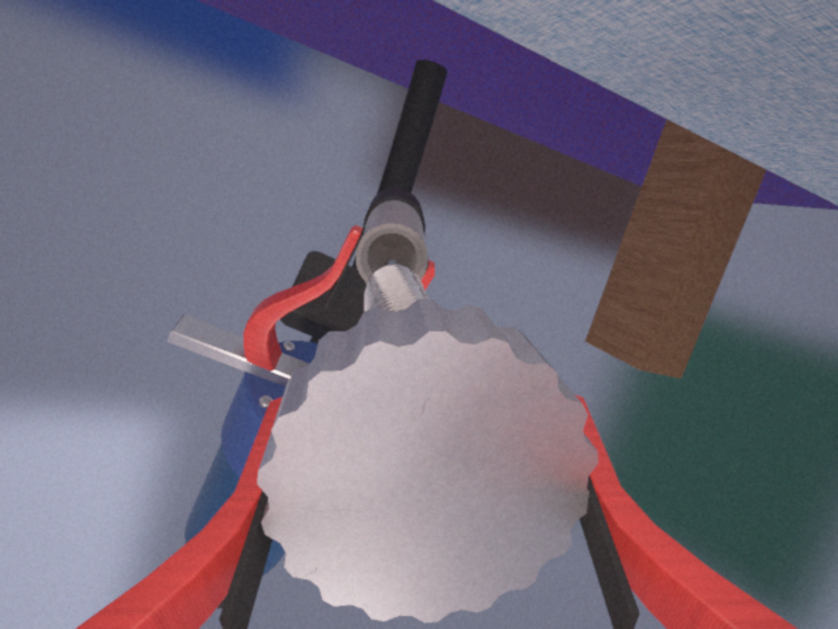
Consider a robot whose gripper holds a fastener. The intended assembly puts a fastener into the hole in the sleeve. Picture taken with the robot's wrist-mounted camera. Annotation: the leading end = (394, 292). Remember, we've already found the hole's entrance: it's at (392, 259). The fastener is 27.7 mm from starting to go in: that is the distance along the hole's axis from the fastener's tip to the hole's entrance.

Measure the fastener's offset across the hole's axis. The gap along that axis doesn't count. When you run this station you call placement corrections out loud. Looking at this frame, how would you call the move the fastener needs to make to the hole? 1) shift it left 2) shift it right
1
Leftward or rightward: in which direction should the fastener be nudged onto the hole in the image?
Leftward
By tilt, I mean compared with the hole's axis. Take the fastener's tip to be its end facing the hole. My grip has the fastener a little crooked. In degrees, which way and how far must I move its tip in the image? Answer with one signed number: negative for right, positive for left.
-4°
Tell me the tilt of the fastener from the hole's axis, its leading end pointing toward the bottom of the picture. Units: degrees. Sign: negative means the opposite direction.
2
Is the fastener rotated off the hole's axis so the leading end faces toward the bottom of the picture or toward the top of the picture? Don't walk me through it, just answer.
down
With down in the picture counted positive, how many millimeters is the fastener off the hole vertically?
2 mm
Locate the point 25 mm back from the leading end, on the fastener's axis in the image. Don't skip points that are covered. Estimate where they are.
(400, 322)
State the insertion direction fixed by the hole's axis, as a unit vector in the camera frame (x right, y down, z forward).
[-0.05, -0.35, 0.94]
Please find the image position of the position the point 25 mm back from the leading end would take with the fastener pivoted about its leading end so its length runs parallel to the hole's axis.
(392, 327)
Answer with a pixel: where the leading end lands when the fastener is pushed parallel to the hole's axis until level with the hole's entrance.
(395, 265)
